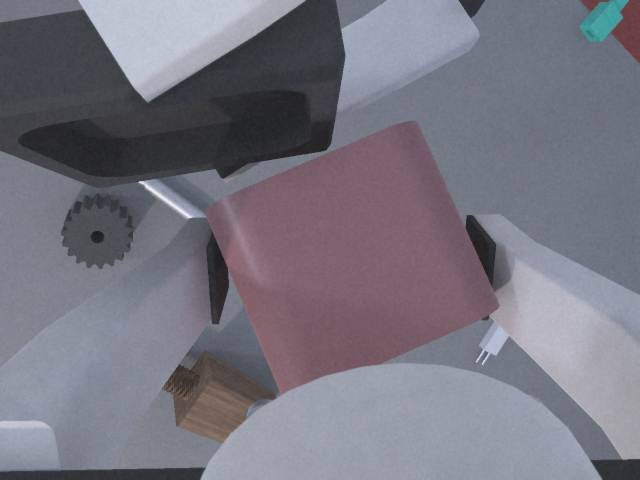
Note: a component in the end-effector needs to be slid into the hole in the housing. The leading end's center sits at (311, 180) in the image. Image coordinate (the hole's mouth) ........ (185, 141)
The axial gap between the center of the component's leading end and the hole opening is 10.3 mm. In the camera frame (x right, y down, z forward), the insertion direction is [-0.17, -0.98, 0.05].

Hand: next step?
Swing the component's tail end 14° left and 2° to the far side, pivoting on its leading end. Move the component 31 mm left and 25 mm to the near side. Then push it straight in.
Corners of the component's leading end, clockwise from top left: (196, 208), (425, 111), (392, 160), (230, 230)
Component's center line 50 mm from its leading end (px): (382, 343)
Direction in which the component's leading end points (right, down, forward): [-0.40, -0.92, 0.06]
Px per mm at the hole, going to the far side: 1.1
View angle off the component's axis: 81°
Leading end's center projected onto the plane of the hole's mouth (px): (305, 145)
